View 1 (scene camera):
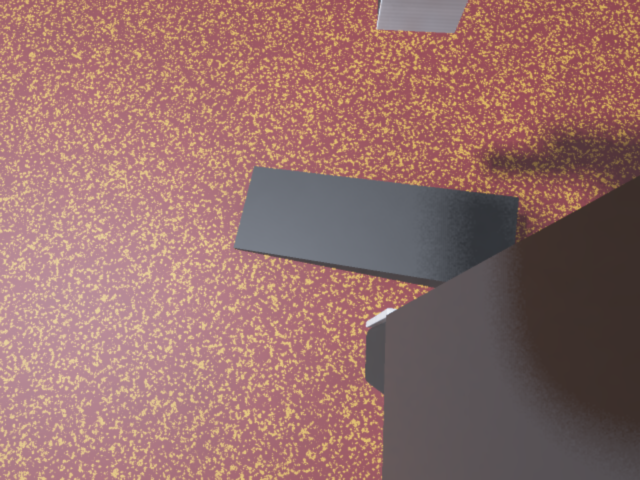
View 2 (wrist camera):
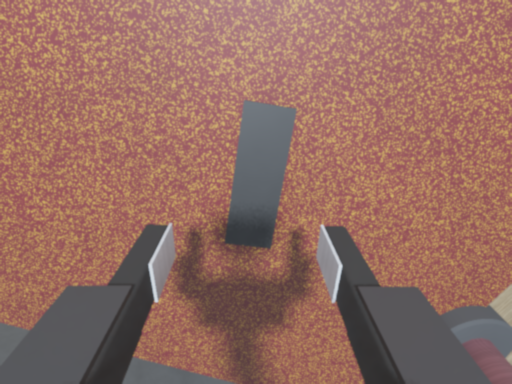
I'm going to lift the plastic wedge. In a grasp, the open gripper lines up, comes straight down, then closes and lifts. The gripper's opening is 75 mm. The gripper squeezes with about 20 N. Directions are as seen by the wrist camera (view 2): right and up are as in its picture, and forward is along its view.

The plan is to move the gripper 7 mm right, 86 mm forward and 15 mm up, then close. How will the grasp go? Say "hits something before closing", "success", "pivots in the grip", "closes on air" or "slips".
success

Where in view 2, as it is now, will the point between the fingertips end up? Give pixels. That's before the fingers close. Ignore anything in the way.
(258, 203)

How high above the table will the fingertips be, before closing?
5 mm
